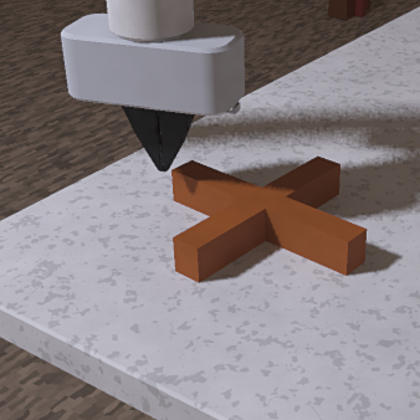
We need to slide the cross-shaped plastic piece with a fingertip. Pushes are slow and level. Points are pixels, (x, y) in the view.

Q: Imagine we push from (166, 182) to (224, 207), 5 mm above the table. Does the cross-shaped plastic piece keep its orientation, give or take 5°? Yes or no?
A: Yes
